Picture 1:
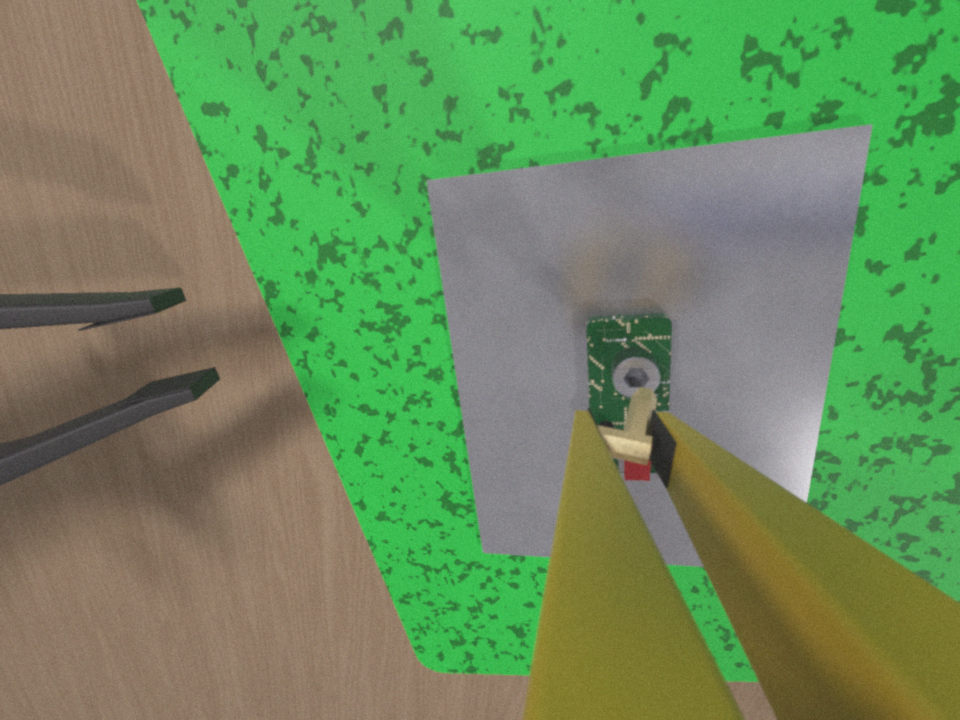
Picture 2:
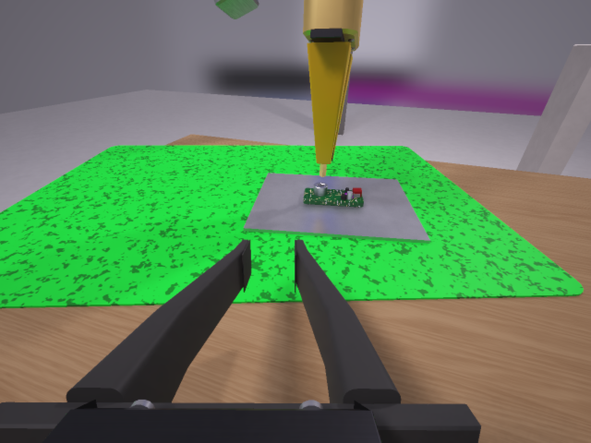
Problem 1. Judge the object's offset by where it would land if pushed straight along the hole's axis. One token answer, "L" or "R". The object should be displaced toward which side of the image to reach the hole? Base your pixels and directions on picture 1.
L
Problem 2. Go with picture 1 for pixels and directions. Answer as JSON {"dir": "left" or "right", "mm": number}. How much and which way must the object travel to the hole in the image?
{"dir": "left", "mm": 1.2}
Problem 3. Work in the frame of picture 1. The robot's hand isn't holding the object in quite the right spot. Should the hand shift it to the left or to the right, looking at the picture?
It should shift it to the left.
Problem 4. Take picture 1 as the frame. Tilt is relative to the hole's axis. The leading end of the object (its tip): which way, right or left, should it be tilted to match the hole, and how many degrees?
Left, 11°
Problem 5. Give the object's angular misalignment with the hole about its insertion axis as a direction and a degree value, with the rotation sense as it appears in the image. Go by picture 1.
clockwise 8 deg
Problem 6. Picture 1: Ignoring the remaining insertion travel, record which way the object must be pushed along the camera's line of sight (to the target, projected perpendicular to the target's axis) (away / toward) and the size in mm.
Toward, 1.6 mm
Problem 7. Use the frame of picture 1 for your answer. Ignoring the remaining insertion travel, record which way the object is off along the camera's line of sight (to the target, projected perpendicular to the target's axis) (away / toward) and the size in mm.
Away, 1.6 mm
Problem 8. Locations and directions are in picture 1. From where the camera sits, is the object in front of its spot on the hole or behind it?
behind
